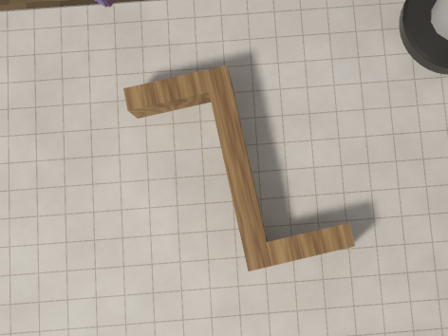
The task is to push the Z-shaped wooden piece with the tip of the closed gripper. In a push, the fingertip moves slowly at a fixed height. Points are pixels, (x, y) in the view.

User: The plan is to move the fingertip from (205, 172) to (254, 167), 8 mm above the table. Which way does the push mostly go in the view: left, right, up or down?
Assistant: right

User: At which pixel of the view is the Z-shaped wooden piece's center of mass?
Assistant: (238, 168)

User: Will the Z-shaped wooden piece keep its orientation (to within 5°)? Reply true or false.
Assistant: true
